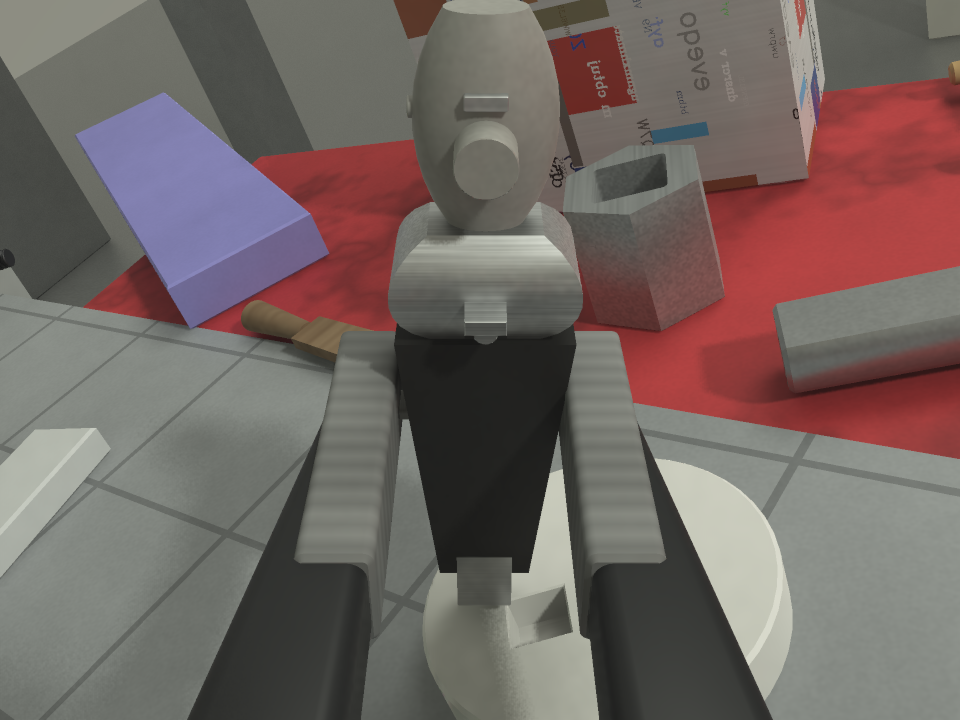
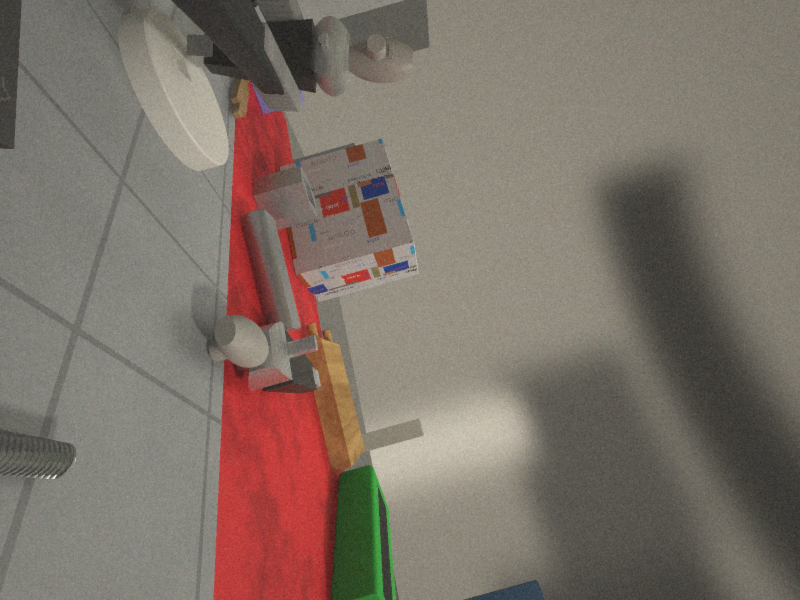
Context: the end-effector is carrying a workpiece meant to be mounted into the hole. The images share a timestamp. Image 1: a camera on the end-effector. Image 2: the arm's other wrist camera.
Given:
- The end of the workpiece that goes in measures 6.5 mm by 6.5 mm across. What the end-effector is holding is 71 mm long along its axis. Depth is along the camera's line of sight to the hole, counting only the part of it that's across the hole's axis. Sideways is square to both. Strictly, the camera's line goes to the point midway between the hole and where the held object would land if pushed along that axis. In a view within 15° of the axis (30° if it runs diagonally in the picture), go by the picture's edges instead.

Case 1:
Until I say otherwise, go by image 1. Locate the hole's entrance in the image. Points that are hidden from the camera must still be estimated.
(537, 615)
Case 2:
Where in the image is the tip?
(484, 586)
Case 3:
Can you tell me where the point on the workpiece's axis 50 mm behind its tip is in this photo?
(485, 226)
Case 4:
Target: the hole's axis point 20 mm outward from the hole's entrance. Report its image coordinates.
(486, 499)
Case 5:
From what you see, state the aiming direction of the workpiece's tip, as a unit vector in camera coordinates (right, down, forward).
[0.00, 0.83, 0.56]
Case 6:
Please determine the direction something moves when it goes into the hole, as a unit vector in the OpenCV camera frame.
[0.32, 0.78, 0.54]
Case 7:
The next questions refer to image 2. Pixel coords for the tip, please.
(191, 51)
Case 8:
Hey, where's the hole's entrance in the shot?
(181, 63)
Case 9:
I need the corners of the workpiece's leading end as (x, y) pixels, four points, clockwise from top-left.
(186, 34), (197, 47), (196, 67), (185, 55)
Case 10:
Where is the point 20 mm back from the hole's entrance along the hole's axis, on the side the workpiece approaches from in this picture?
(243, 46)
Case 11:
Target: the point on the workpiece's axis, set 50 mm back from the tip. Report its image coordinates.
(347, 58)
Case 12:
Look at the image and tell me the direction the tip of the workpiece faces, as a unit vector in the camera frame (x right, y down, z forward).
[-1.00, -0.05, 0.00]
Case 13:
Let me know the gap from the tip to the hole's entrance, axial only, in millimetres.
2.6 mm
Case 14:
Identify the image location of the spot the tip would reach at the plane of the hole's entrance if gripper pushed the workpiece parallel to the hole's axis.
(183, 53)
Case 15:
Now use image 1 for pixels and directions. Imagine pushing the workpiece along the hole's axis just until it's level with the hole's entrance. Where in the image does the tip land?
(490, 600)
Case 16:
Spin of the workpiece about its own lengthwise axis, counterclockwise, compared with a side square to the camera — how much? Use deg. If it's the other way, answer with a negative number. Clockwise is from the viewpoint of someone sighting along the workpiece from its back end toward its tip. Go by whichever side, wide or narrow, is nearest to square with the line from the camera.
0
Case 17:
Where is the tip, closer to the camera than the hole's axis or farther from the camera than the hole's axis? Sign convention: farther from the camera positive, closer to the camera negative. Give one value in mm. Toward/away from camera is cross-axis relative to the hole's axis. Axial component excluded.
5.8
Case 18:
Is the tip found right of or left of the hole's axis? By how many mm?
Left, 4.5 mm
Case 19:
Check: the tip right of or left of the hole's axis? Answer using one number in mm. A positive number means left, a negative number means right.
4.5
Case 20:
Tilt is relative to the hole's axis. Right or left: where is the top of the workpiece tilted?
right
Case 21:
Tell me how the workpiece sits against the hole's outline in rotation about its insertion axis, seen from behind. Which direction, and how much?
Clockwise, 4 degrees
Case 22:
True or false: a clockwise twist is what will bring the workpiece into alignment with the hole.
False
